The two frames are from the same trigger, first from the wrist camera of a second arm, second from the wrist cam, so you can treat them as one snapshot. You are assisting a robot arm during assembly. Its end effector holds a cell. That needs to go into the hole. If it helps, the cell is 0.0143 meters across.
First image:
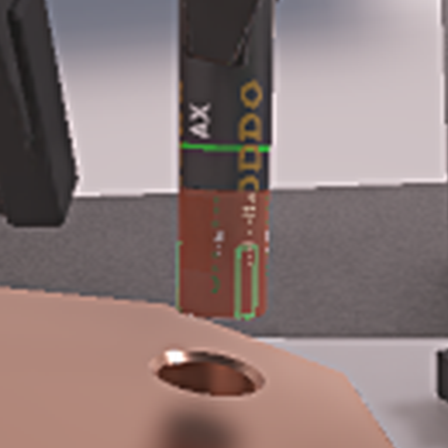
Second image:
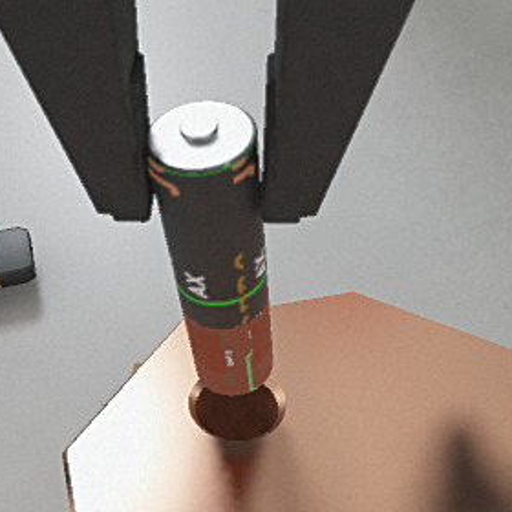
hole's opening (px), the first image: [207, 372]
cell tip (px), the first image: [221, 312]
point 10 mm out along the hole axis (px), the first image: [216, 314]
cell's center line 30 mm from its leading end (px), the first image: [225, 115]
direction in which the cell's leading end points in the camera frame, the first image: [-0.04, 0.95, 0.30]
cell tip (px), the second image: [234, 363]
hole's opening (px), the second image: [237, 402]
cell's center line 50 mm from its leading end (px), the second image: [199, 133]
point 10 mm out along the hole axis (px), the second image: [239, 367]
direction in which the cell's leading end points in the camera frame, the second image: [0.10, 0.57, 0.82]
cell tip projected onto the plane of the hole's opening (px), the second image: [232, 399]
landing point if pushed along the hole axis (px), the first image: [212, 371]
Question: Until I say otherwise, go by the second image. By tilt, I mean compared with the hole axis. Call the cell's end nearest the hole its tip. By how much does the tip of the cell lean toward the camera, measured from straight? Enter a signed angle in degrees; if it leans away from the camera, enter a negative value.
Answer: -8.5°
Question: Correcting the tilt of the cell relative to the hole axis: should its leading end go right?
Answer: no
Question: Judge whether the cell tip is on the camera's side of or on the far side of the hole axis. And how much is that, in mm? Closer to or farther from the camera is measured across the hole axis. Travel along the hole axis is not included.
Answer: far side, 0.6 mm
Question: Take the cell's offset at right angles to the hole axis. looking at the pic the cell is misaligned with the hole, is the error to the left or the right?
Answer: to the left
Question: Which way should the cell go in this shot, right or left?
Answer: It should go right.
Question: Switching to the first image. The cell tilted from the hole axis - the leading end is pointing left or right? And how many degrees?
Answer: right, 7.6°
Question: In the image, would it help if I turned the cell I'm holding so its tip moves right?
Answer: No
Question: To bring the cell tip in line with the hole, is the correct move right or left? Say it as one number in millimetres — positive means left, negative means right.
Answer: 0.7
